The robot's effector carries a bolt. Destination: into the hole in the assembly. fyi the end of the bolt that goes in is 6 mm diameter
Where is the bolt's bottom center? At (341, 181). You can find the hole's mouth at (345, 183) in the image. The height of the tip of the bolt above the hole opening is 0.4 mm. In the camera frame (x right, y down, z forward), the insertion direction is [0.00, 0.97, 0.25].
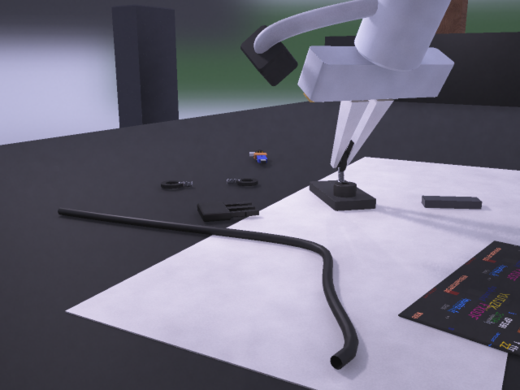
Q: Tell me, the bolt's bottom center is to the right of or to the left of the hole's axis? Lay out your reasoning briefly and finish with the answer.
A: Bottom at (341, 181), hole at (345, 183)
Gap along the axis ≈ 0.4 mm
Pushed straight in, it lands at (341, 182)
Its miss has a component of 4.1 px left
Scale that way ≈ 1.09 px/mm
Offset = 4.1 / 1.09 = 3.8 mm
Answer: left

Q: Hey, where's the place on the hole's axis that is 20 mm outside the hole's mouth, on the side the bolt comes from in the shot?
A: (346, 162)

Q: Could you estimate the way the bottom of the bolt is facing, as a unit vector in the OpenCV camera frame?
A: [0.05, 0.98, 0.17]

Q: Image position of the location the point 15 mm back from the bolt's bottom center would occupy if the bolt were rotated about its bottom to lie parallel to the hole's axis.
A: (341, 166)

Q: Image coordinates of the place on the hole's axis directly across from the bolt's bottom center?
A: (345, 183)
